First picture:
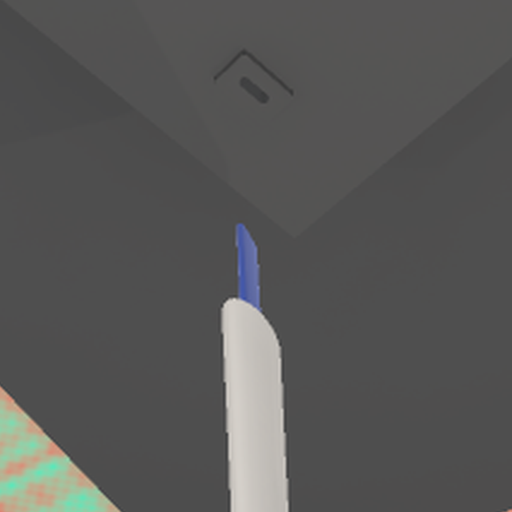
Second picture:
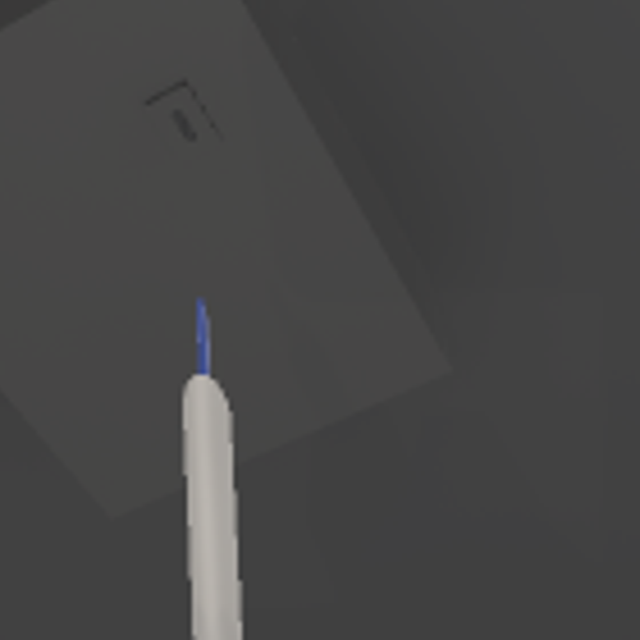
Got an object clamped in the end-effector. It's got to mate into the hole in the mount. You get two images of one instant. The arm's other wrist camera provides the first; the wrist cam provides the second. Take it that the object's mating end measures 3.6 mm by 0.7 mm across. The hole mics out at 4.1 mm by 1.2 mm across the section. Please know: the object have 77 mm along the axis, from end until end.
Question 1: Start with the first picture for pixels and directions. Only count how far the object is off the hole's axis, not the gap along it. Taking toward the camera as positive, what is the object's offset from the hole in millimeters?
1.4 mm
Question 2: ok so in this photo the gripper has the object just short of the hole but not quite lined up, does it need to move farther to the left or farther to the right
farther to the right
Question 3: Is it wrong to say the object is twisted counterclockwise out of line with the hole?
Yes
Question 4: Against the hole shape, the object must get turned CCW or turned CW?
CCW
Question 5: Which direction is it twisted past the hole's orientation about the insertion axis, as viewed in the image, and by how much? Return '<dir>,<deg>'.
clockwise,21
